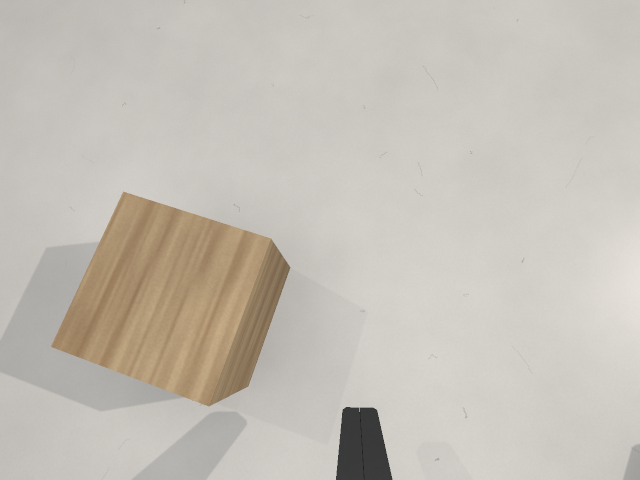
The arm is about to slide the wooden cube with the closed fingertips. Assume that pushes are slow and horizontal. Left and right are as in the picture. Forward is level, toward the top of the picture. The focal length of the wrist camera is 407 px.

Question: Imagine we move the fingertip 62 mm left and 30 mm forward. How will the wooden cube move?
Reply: It slides, and turns clockwise by about 20° (seen from above).
